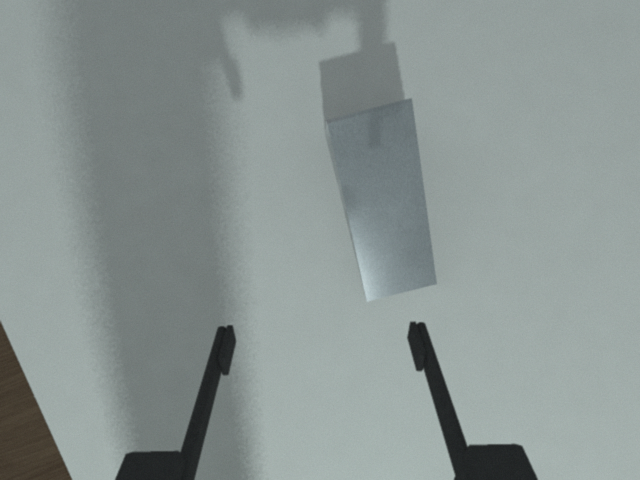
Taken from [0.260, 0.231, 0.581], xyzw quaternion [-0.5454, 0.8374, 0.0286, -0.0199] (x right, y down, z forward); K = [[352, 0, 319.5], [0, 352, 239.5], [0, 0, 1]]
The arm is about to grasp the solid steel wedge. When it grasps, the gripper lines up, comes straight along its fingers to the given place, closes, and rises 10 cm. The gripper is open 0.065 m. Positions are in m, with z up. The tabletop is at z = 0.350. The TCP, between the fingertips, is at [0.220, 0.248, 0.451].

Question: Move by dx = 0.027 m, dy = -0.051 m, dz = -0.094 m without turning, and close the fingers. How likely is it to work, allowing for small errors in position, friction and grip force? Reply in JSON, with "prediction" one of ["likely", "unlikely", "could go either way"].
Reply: {"prediction": "could go either way"}
